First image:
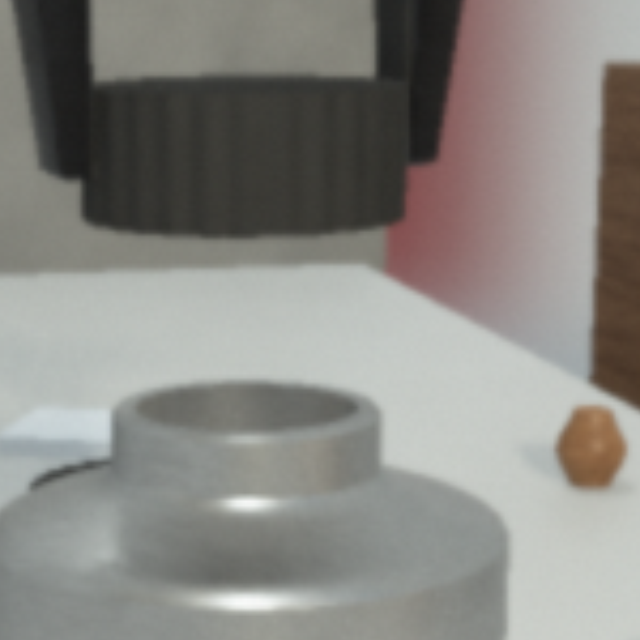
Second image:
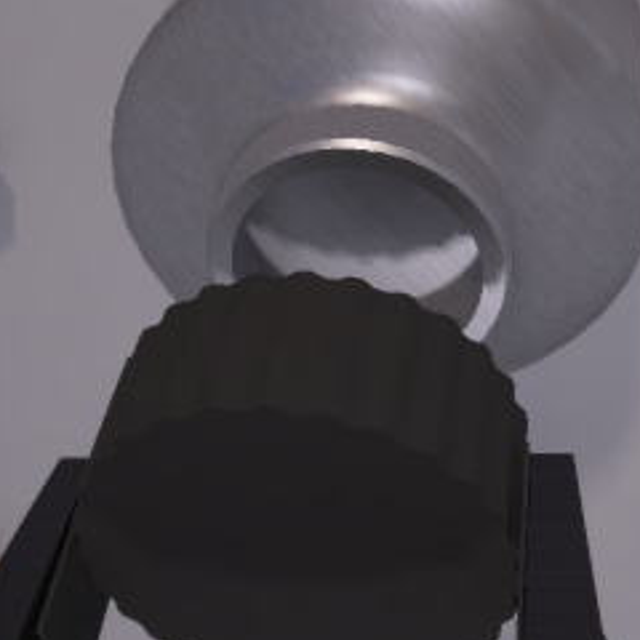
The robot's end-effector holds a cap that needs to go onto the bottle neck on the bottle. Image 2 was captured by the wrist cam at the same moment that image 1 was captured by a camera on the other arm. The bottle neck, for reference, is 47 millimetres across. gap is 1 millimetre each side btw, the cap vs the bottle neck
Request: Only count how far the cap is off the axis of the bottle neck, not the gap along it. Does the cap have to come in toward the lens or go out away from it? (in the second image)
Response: in
